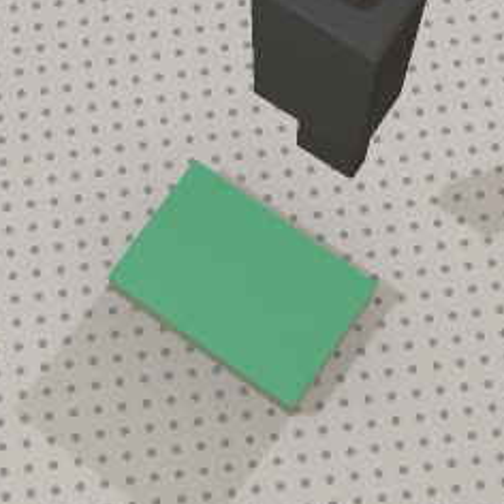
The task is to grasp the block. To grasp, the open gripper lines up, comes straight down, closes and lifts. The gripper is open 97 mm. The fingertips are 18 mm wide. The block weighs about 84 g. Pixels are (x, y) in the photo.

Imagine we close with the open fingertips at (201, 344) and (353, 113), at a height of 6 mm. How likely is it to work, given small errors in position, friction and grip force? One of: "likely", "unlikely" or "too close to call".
too close to call
